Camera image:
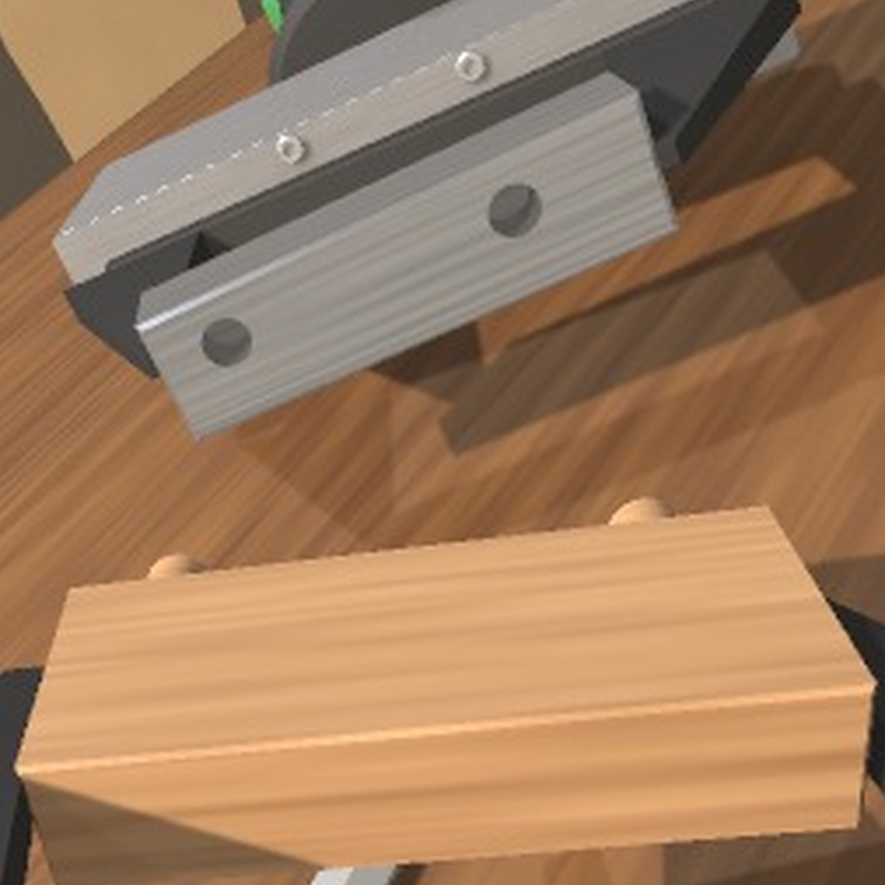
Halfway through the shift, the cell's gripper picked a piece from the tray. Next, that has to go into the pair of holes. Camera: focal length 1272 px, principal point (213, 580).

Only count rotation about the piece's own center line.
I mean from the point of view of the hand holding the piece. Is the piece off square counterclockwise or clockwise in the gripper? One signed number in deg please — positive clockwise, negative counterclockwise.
-5
